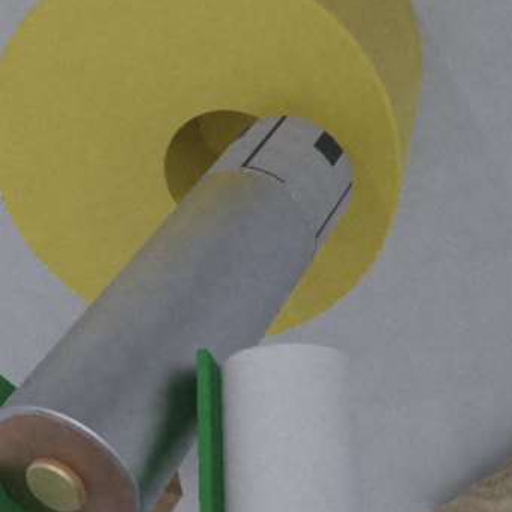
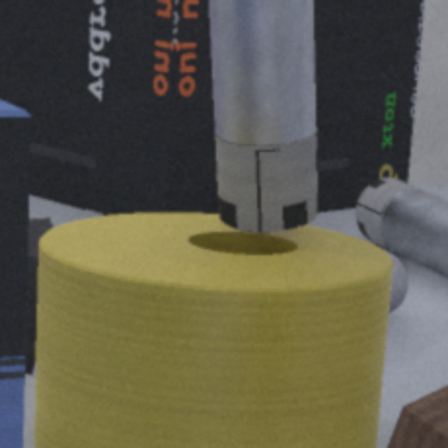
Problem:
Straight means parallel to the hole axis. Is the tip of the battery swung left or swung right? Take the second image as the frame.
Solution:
It's swung right.
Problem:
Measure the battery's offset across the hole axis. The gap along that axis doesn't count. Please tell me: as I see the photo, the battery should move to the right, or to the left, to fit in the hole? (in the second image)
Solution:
To the left
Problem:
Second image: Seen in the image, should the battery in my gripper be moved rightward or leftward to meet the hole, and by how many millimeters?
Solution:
Leftward, 4.3 mm
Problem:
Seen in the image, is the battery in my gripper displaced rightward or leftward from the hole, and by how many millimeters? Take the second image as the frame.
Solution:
Rightward, 4.3 mm
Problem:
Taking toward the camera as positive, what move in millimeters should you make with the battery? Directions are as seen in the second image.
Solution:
8.8 mm
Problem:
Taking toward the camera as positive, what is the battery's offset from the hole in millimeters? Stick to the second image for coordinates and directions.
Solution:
-8.8 mm
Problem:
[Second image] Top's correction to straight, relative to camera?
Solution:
9° away from the camera.
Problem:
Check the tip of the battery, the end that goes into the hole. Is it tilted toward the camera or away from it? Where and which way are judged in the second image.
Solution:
Away from it
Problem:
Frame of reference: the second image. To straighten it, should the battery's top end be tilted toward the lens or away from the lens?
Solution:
Away from the lens, 9 degrees.
